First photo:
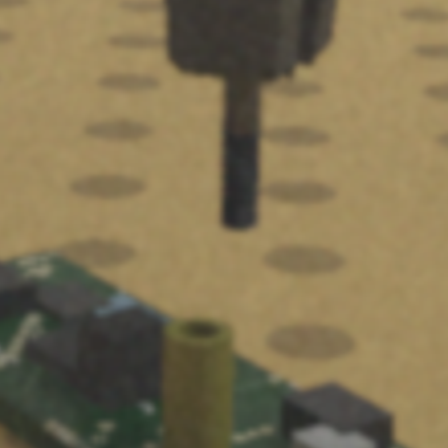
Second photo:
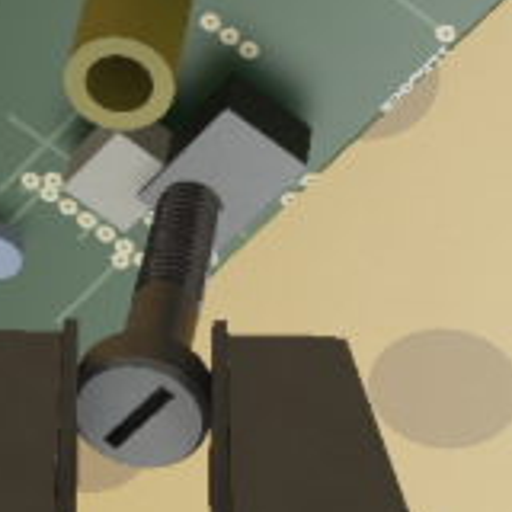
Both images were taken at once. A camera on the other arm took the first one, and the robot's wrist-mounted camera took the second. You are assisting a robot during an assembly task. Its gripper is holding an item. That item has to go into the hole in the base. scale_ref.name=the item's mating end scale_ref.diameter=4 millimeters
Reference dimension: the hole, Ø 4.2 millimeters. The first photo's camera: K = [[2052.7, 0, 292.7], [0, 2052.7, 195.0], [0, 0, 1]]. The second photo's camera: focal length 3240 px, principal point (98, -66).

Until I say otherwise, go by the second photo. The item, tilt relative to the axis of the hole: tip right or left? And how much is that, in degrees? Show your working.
Tip at (190, 206)
10 mm back along its center line: (164, 311)
If it were straight, that would be at (170, 311)
The difference has a component of 5.8 px left
At about 18.02 px/mm, that's 5.8 / 18.02 = 0.3 mm
Its tail end leans asin(0.3 / 10) = 2° that way, so its tip points right
Final answer: 2° right

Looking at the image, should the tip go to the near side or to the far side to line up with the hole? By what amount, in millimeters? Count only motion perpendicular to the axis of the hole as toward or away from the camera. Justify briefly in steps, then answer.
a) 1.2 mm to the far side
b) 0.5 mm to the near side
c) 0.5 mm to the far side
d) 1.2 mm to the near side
The second photo: tip at (190, 206), hole at (119, 83)
The first photo: tip at (239, 225), hole at (199, 329)
Let g be the gap along the axis, d the offset away from the second photo's camera, and s the offset to the right in the second photo
s ≈ 5.7 mm
In the second photo it looks 6.0 mm out along the axis: 0.57 g + 0.82 d - 0.02 s = 6.0
In the first photo it looks 10.1 mm out along the axis: 0.92 g - 0.16 d + 0.35 s = 10.1
Solving: g = 9.0 mm, d = 1.2 mm
Final answer: d
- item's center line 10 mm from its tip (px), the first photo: (241, 125)
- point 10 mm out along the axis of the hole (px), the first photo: (202, 230)
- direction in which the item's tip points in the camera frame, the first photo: [-0.03, 0.94, 0.35]
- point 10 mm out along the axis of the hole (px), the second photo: (96, 179)
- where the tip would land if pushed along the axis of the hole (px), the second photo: (207, 119)
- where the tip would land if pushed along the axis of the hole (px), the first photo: (236, 312)
